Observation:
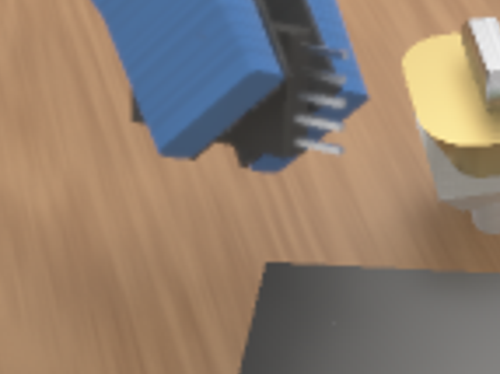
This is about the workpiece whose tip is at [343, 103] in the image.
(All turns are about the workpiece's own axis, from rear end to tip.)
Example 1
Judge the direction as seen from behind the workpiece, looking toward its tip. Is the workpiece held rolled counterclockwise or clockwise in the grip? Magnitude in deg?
Clockwise, 16°
